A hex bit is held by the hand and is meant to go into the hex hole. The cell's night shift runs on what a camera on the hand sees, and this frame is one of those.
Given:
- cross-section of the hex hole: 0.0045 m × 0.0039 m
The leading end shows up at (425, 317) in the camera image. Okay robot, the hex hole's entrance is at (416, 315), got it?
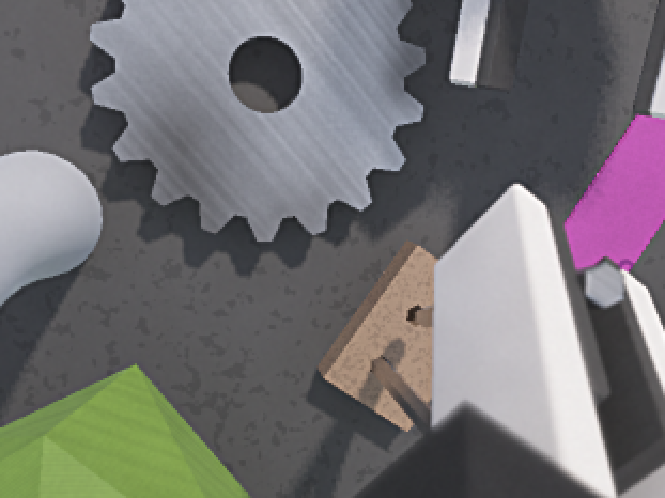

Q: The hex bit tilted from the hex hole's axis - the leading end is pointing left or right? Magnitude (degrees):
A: 5° right
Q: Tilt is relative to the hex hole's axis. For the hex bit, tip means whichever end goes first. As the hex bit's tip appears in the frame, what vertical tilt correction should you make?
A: Tip tilted up
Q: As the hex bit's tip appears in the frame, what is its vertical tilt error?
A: Tip tilted down
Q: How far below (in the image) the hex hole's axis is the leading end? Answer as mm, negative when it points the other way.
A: -1.8
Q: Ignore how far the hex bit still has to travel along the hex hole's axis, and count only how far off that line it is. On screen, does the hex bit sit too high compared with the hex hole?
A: Yes
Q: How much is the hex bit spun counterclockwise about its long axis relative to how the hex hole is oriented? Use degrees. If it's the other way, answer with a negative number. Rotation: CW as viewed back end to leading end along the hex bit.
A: 0
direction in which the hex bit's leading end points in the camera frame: [-0.15, 0.02, 0.99]
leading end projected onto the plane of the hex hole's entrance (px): (411, 307)
